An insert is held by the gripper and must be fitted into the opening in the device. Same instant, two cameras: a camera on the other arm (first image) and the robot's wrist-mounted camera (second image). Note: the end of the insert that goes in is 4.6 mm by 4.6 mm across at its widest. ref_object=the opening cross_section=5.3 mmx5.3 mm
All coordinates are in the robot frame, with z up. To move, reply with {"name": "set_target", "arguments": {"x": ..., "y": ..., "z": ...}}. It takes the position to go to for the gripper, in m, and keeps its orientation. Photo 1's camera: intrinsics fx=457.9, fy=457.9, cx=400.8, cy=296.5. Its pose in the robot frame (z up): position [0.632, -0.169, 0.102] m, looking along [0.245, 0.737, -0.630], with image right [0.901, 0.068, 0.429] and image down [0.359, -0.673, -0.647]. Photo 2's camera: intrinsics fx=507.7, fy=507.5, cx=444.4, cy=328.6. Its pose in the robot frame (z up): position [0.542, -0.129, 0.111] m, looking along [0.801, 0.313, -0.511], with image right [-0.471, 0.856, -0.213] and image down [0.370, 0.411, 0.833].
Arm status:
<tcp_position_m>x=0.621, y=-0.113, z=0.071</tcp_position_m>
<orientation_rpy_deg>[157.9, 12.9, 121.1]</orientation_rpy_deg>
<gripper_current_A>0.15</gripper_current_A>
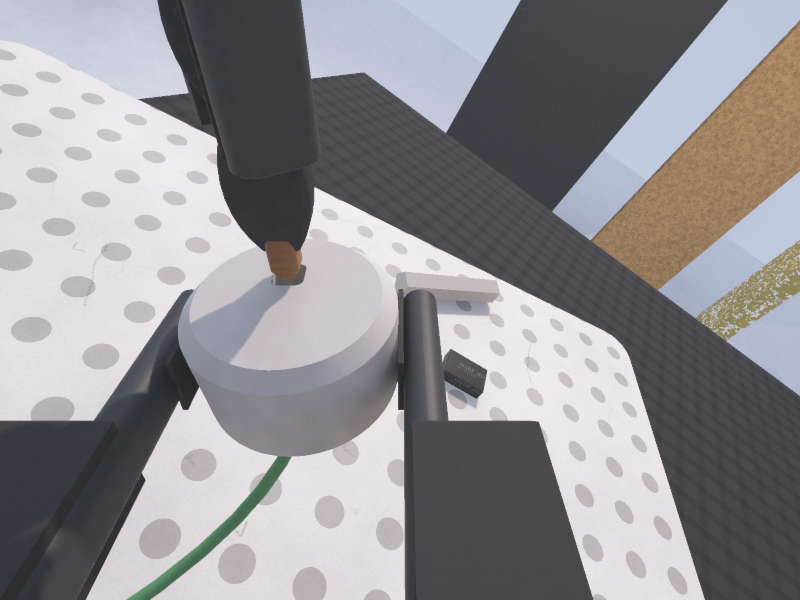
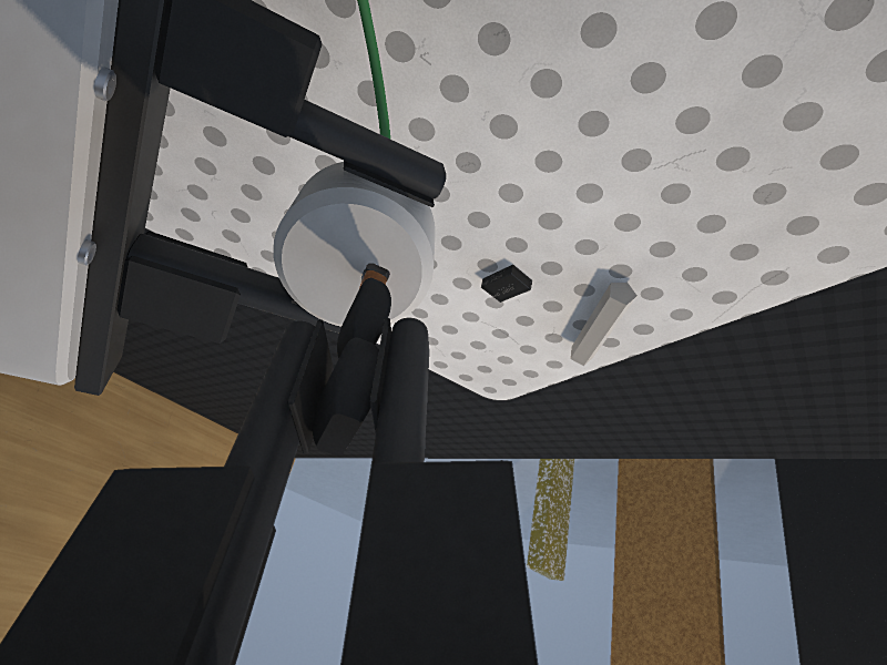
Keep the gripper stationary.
{"name": "set_target", "arguments": {"x": 0.621, "y": -0.113, "z": 0.071}}
